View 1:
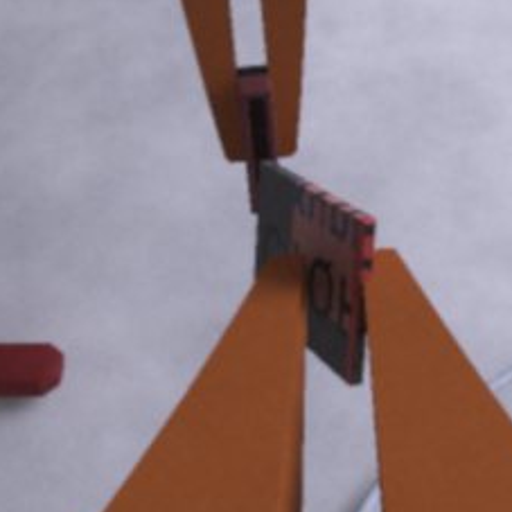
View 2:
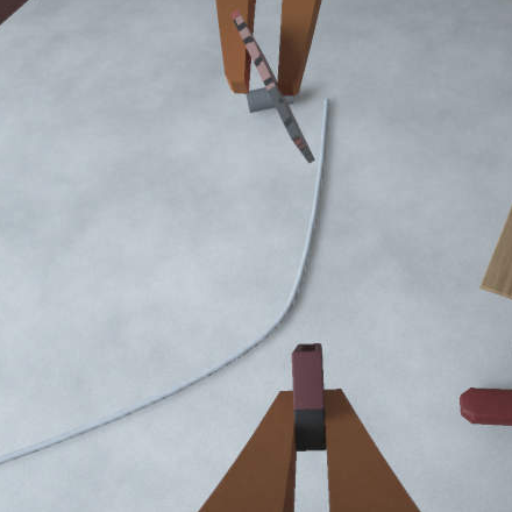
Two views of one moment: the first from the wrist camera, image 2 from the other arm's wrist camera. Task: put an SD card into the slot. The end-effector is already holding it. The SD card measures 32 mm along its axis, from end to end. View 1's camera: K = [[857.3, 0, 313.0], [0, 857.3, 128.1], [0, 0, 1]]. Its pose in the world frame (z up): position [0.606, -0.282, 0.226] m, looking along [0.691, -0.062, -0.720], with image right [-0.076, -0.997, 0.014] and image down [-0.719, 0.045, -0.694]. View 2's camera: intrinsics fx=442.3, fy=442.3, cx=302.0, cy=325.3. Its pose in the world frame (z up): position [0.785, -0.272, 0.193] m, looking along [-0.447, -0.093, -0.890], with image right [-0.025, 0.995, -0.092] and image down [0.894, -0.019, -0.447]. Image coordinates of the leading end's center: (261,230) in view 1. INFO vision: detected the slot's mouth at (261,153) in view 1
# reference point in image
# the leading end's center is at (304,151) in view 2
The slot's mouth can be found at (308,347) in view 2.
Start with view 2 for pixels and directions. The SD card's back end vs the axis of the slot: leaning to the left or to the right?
Left
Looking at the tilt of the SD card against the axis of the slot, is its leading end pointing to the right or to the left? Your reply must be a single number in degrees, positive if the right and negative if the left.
24
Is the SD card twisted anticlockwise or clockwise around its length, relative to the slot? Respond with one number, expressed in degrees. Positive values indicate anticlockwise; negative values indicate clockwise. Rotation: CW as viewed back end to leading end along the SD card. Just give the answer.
-10
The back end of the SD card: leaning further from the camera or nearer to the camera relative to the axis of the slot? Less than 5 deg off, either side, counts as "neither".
neither
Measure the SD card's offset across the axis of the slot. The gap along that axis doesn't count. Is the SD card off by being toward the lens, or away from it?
Toward the lens, 4.7 mm.
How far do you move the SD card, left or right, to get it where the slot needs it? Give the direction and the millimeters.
1.2 mm left
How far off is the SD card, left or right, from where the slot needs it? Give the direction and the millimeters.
1.2 mm right
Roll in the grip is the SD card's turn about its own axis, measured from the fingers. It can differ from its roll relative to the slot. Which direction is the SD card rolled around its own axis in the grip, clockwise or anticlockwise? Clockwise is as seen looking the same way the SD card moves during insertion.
Clockwise
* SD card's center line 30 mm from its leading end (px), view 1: (356,299)
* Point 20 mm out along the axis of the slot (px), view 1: (264,186)
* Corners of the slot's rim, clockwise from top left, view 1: (246,99), (264,98), (275,205), (258,207)
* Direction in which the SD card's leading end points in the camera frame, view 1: [-0.48, -0.22, 0.85]
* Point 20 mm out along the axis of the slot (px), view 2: (305,273)
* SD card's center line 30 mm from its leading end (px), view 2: (253,45)
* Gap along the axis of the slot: 51.2 mm
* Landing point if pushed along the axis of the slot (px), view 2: (313,348)
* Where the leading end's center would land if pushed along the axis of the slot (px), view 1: (253,134)
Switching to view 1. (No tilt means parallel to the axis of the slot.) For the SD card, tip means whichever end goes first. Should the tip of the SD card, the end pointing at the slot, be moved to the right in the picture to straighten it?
Yes
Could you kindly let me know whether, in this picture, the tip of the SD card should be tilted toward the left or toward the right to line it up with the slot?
The tip should be tilted toward the right.
